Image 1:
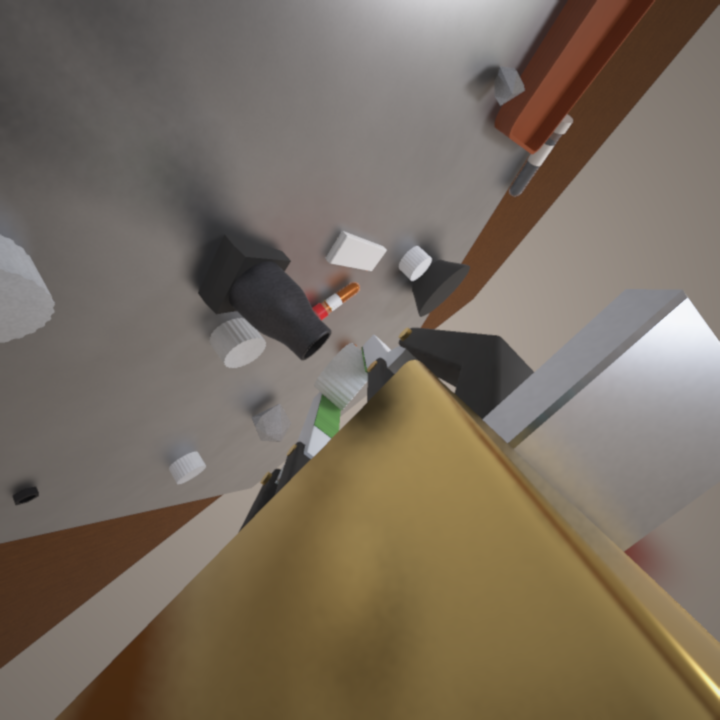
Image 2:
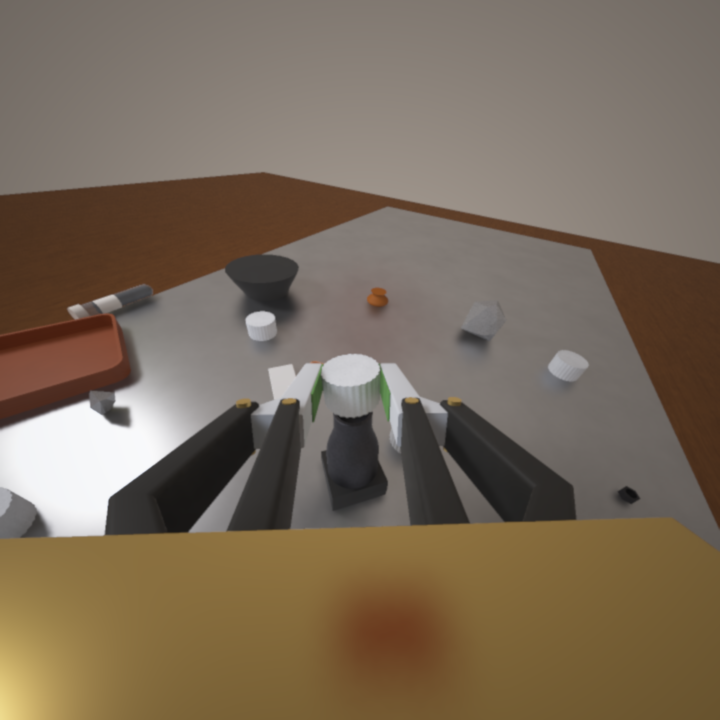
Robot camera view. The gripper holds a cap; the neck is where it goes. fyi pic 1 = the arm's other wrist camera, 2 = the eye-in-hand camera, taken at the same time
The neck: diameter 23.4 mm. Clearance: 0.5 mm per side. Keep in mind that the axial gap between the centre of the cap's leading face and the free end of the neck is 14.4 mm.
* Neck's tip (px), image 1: (317, 345)
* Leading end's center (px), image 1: (333, 364)
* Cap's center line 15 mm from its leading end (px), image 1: (355, 383)
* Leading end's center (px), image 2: (352, 398)
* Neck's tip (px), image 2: (353, 411)
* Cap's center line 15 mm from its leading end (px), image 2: (350, 375)
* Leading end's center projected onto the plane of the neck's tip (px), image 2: (352, 417)
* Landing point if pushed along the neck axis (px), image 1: (314, 345)

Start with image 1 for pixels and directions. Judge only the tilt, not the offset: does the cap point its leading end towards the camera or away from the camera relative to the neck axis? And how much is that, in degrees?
Away, 1 degree

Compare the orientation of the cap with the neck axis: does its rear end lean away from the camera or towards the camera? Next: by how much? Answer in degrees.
Towards, 1 degree

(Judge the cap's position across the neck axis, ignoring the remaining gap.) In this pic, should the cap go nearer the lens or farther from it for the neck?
Farther

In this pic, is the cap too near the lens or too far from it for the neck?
Too near

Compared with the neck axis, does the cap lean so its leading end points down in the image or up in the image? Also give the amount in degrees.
Down, 4 degrees

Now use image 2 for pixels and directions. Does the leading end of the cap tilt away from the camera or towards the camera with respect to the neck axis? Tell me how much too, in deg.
0 degrees
